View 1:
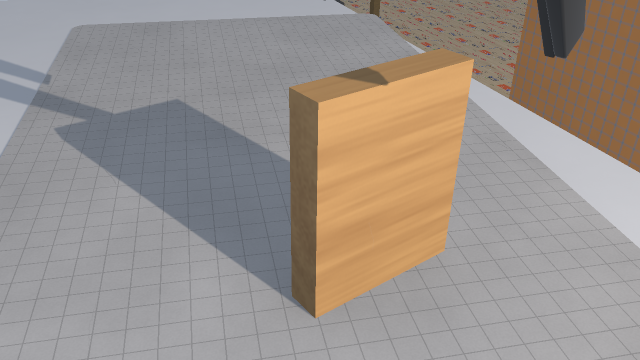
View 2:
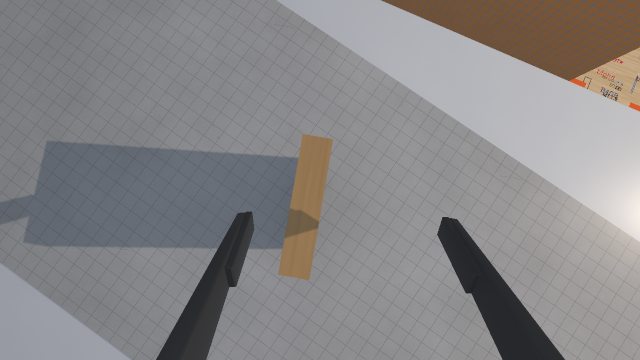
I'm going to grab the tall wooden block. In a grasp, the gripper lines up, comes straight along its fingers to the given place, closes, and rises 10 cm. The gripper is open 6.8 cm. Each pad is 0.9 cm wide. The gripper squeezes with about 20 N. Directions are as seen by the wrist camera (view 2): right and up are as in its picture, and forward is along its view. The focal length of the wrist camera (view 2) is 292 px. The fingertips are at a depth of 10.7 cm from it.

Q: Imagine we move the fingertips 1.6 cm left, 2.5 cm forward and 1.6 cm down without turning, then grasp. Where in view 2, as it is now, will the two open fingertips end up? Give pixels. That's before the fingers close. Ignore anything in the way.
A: (231, 248) and (381, 252)

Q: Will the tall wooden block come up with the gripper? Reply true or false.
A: true

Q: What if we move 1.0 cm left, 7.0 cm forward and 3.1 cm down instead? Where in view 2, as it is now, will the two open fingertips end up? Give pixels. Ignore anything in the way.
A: (263, 255) and (376, 258)

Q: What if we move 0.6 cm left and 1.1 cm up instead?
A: (238, 190) and (423, 195)

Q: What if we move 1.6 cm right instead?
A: (297, 220) and (482, 225)

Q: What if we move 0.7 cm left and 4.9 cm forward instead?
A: (261, 207) and (388, 211)

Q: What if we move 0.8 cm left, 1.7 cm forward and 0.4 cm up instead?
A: (243, 204) and (403, 208)

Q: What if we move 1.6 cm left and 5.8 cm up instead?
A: (211, 62) and (396, 67)

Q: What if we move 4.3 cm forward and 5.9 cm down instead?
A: (272, 323) and (405, 327)
